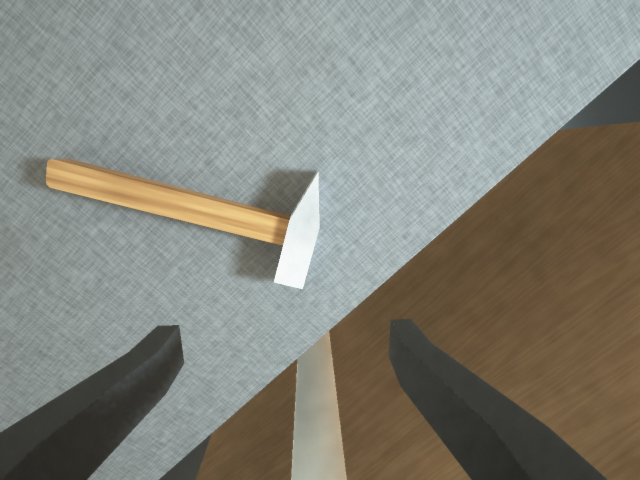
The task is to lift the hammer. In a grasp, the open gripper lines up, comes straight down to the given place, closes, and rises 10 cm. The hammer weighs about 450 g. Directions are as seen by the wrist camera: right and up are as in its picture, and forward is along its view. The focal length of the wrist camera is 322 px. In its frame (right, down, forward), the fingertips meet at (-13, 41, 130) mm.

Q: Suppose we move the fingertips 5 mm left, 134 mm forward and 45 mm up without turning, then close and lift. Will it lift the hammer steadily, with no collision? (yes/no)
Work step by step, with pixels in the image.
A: Open fingertips: (246, 236) and (348, 234)
Their height above the table: 28 mm
Way in: clear.
Between the pads: nothing. They close 3 mm short of it.
Answer: no

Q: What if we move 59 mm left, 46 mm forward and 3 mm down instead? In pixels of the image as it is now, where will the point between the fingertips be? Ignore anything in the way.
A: (187, 319)

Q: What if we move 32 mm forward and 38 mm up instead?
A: (293, 246)

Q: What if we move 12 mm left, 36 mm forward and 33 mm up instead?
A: (270, 256)

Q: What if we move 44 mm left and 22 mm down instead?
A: (177, 396)

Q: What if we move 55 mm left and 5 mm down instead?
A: (151, 353)

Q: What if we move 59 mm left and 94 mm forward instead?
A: (216, 299)
